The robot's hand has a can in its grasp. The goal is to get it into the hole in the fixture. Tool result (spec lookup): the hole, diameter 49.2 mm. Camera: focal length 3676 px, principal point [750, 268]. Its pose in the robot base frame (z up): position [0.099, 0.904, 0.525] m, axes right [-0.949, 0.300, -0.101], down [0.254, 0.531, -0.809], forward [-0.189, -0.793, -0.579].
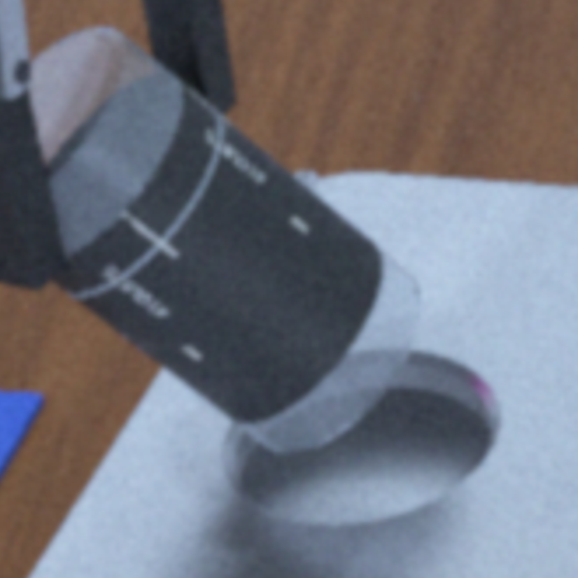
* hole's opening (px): [361, 433]
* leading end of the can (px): [345, 364]
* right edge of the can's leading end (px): [418, 299]
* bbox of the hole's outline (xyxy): [232, 354, 490, 517]
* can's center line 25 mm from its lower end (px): [250, 288]
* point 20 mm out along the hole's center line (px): [343, 349]
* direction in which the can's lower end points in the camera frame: [0.64, 0.57, 0.52]
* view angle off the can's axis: 63°
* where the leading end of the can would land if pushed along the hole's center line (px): [355, 414]

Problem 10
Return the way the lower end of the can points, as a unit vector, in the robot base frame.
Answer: [-0.56, 0.09, -0.82]

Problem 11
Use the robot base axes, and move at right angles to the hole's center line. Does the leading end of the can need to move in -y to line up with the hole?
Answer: no

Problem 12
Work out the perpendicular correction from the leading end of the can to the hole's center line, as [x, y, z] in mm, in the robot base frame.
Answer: [0.3, 6.4, 0.0]

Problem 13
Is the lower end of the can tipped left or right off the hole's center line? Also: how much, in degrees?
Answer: 35° right

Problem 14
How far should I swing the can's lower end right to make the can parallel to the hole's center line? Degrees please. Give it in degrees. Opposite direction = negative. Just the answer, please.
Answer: -35

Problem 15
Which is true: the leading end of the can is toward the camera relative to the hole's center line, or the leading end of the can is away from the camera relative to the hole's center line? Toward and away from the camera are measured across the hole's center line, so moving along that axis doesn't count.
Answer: away

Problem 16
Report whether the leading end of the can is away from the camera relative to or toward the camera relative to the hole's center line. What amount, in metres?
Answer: 0.0064 m away
